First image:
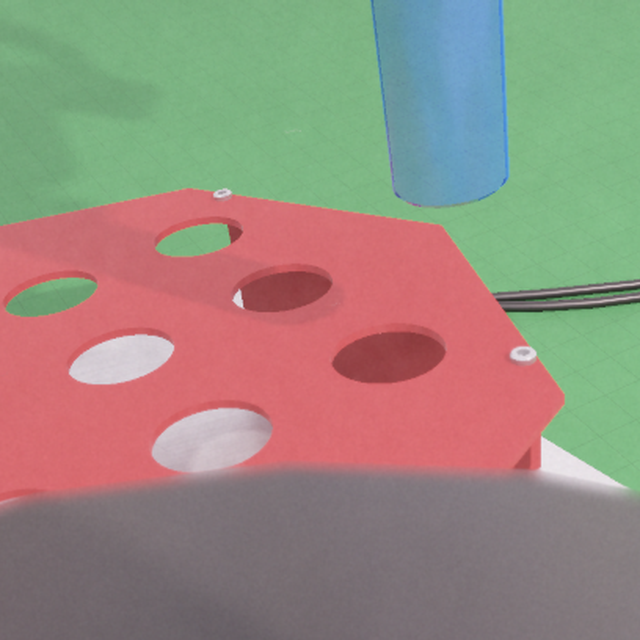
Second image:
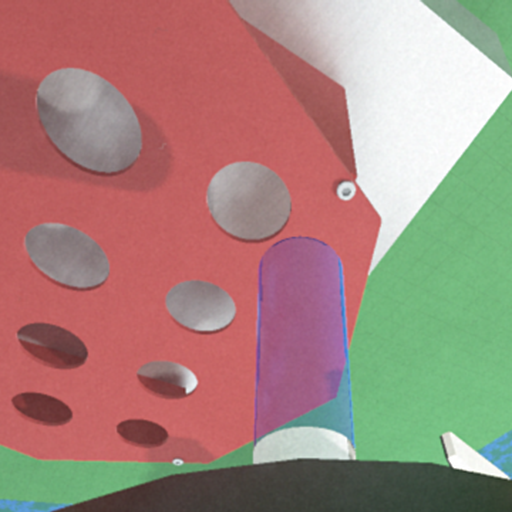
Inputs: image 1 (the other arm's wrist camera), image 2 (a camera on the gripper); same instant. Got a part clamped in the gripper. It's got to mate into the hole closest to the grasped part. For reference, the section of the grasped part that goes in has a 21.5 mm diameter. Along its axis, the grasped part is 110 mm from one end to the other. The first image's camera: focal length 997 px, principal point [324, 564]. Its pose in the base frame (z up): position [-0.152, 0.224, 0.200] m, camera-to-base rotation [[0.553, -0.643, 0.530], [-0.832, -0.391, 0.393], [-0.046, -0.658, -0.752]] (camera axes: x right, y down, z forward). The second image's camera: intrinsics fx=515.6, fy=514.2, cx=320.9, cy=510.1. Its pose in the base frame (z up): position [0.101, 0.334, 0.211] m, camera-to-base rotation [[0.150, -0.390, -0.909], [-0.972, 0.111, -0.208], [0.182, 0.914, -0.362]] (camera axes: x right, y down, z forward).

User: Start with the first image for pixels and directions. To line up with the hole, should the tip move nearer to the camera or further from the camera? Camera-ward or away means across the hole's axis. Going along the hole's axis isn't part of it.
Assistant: further
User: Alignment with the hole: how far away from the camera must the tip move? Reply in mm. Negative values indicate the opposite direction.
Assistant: 1
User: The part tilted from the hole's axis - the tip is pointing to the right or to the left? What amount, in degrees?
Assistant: 2° right
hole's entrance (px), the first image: [388, 352]
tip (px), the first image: [450, 185]
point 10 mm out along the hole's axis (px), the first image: [383, 309]
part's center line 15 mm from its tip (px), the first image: [444, 101]
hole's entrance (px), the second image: [249, 205]
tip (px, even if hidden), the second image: [300, 271]
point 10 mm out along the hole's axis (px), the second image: [249, 228]
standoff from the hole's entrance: 34 mm
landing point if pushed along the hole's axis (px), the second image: [295, 187]
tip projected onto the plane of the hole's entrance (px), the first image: [457, 348]
